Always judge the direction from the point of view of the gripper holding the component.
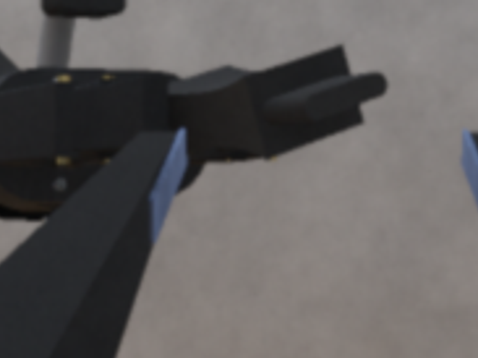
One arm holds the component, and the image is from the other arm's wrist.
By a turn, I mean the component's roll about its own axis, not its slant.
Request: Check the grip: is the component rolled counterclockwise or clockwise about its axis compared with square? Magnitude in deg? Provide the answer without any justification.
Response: clockwise, 17°

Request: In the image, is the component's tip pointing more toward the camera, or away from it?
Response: toward
